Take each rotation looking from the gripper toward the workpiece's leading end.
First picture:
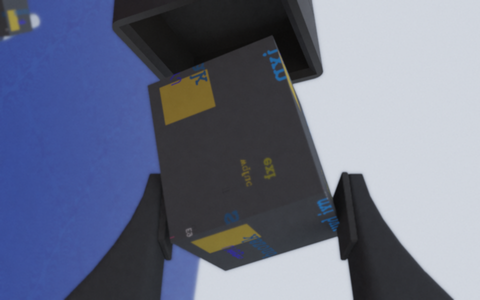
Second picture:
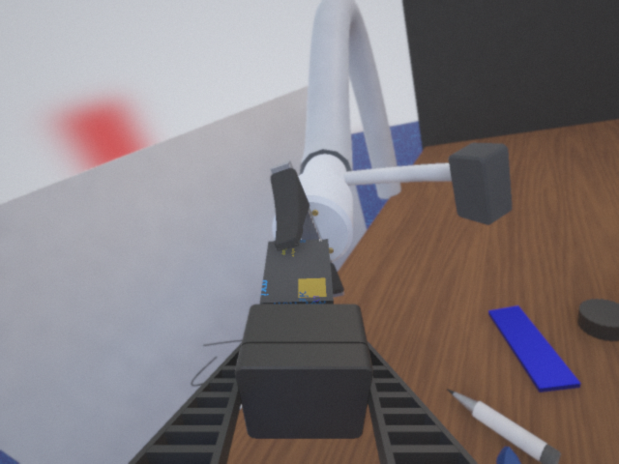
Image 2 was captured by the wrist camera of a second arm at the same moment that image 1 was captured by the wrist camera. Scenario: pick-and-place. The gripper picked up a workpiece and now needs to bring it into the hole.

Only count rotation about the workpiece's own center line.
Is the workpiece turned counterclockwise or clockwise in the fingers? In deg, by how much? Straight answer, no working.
Counterclockwise, 19°
